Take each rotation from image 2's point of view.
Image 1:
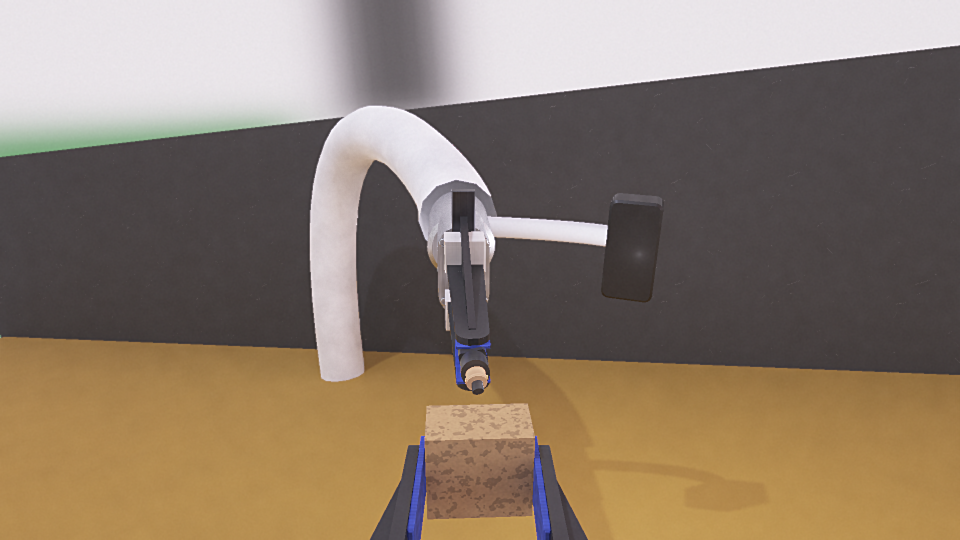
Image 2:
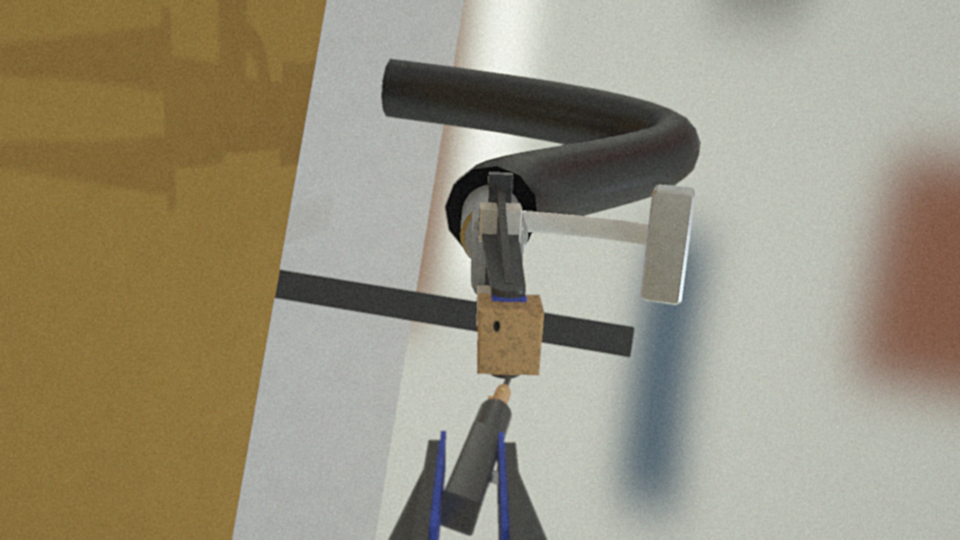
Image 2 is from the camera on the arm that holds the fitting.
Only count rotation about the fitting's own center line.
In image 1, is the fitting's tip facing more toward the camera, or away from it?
Toward

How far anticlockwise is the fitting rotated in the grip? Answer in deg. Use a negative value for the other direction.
-11
